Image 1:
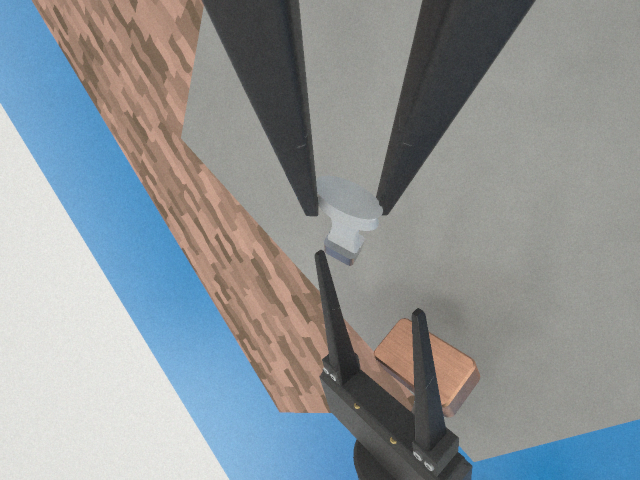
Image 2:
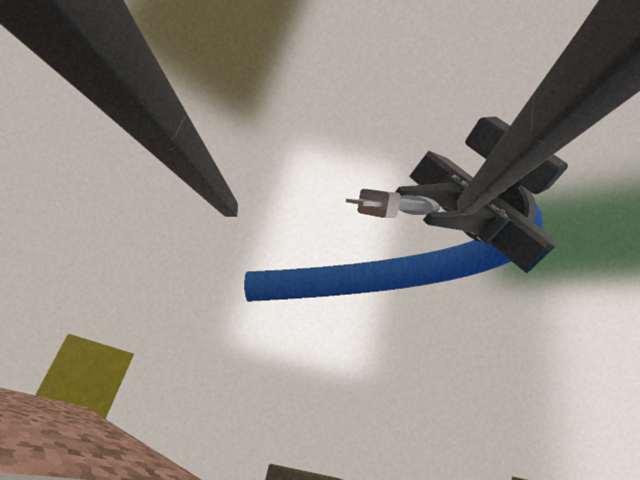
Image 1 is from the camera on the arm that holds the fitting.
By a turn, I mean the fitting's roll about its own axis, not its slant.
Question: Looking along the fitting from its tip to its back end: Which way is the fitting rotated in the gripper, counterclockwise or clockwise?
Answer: Counterclockwise
